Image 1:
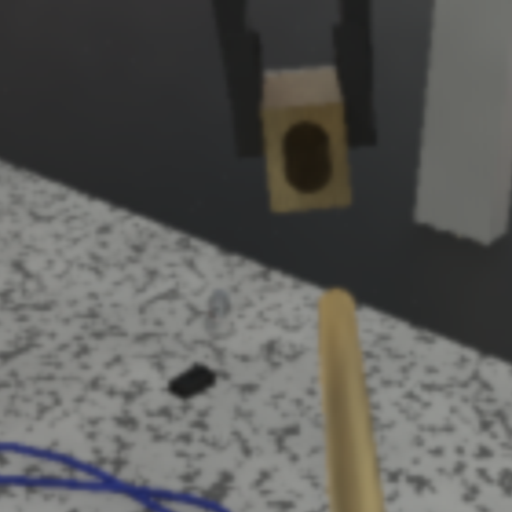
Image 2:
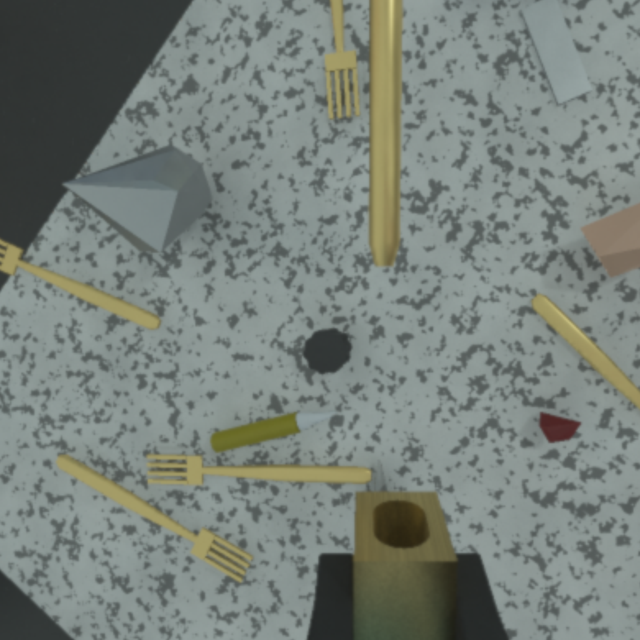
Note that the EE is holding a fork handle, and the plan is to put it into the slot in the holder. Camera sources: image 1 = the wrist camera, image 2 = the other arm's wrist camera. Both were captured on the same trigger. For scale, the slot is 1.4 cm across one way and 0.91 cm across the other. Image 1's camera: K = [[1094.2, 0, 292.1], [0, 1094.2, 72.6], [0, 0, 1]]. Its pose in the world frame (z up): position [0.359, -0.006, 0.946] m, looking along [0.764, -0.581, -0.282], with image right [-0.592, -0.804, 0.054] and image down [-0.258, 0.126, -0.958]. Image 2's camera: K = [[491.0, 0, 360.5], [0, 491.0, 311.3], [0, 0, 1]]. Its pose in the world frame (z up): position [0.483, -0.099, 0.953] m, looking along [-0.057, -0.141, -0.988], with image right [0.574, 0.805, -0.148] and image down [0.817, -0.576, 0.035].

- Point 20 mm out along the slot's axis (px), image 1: (309, 187)
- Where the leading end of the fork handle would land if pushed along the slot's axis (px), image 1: (325, 226)
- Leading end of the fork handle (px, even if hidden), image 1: (334, 312)
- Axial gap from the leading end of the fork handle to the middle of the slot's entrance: 42 mm
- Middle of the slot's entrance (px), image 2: (400, 522)
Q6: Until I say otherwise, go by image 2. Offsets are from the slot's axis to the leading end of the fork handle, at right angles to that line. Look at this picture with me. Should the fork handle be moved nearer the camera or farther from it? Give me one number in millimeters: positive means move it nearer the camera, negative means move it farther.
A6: +14 mm
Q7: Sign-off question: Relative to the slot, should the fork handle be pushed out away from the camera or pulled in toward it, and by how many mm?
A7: In toward the camera, 14 mm
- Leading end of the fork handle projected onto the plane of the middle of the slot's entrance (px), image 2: (383, 481)
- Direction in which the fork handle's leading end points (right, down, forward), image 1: [0.00, -0.17, 0.99]
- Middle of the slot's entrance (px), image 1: (307, 157)
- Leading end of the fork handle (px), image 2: (384, 265)
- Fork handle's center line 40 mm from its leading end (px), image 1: (349, 445)
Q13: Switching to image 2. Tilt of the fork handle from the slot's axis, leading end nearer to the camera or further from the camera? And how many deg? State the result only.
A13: 0°
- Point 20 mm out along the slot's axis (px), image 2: (401, 407)
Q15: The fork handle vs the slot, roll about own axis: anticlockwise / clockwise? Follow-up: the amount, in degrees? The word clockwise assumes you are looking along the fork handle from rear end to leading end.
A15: Clockwise, 5°
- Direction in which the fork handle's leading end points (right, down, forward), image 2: [0.00, 0.99, 0.15]
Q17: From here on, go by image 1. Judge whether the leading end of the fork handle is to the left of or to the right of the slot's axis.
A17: Right
